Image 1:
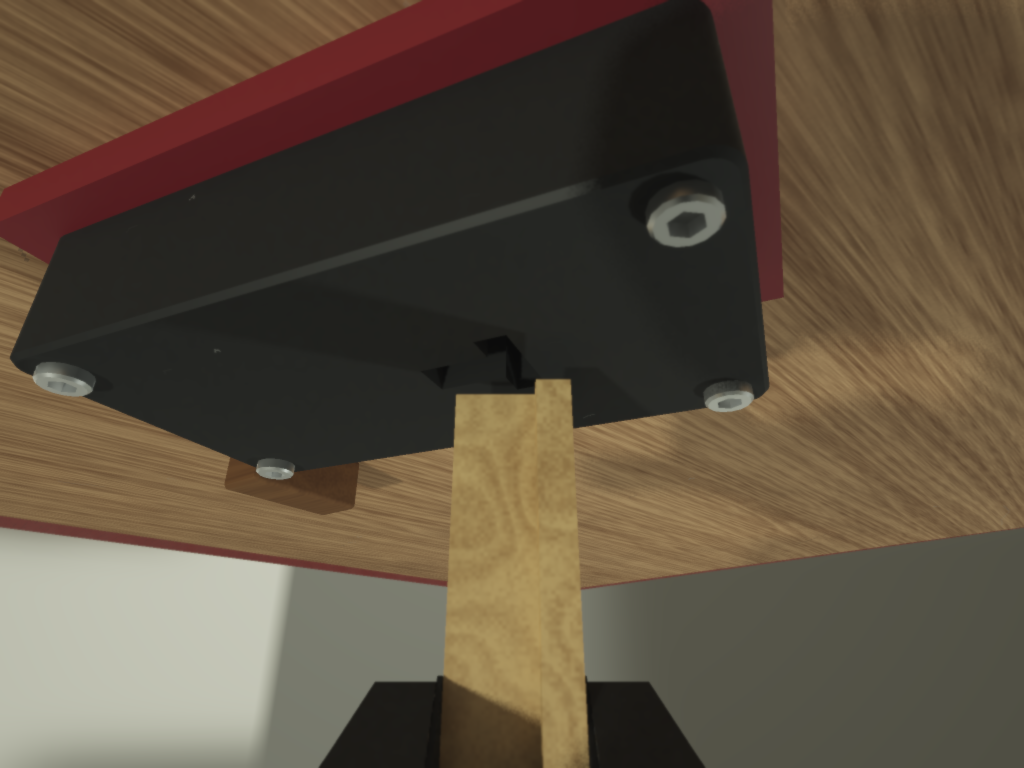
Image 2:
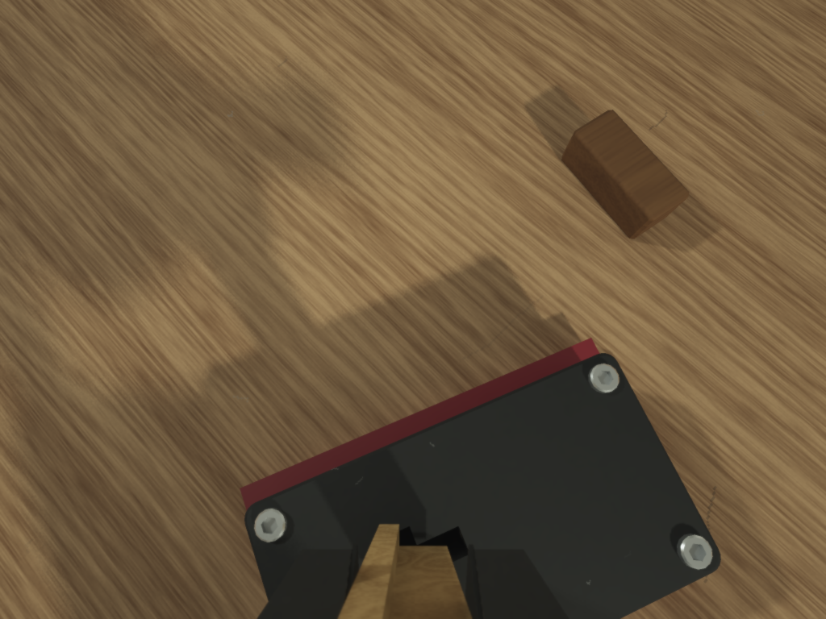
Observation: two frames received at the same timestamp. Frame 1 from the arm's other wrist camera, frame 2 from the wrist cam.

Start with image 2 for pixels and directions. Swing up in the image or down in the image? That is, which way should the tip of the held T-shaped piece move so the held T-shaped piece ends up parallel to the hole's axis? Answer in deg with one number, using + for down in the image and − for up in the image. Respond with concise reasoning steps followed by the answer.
Tip at x=413, y=561
30 mm back along its center line: x=413, y=608
If it were straight, that would be at x=413, y=608
The difference has a component of 0.0 px down in the image
At about 8.07 px/mm, that's 0.0 / 8.07 = 0.0 mm
Its rear end leans asin(0.0 / 30) = 0° that way
=> 0

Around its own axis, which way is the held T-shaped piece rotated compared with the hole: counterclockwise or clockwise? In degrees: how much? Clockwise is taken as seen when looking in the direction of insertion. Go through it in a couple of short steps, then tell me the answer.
Across its tip, its midline runs from x=378, y=561 to x=447, y=561
Matched to the hole, that would run from x=381, y=575 to x=444, y=546
So it's rolled about 23° clockwise
=> 23° clockwise

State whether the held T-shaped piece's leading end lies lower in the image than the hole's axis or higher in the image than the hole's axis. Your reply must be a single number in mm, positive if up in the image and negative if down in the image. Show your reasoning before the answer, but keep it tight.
Tip at x=413, y=561, hole at x=433, y=553
Gap along the axis ≈ 4.9 mm
Pushed straight in, it lands at x=413, y=556
Its miss has a component of 2.1 px down in the image
Scale that way ≈ 5.28 px/mm
Offset = 2.1 / 5.28 = 0.4 mm
=> -0.4

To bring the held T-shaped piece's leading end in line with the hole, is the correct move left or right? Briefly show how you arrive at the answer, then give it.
Tip at x=413, y=561, hole at x=433, y=553
Gap along the axis ≈ 4.9 mm
Pushed straight in, it lands at x=413, y=556
Its miss has a component of 21.0 px left
Scale that way ≈ 4.81 px/mm
Offset = 21.0 / 4.81 = 4.4 mm
=> right

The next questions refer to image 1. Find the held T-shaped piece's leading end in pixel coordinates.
x=511, y=404

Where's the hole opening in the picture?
x=478, y=371

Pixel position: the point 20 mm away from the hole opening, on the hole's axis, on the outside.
x=474, y=524

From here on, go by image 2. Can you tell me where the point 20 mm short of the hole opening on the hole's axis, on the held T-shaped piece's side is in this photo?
x=438, y=578

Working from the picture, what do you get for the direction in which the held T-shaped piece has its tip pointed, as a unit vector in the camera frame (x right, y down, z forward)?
[0.00, 0.27, 0.96]

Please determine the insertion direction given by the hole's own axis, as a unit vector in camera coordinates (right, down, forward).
[0.00, 0.27, 0.96]

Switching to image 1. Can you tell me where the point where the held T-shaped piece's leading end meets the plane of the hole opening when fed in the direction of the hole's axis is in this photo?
x=511, y=369

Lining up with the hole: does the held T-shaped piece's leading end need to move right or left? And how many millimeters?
4.4 mm left
